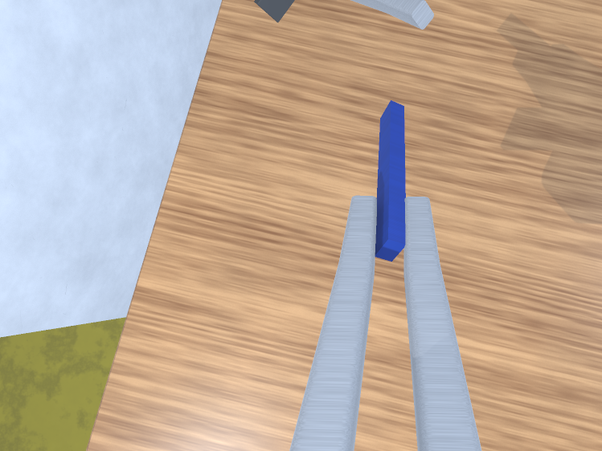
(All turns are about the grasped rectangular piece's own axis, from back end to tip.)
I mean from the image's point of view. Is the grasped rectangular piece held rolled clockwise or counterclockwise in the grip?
clockwise
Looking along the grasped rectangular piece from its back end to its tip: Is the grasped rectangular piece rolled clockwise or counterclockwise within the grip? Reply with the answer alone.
clockwise
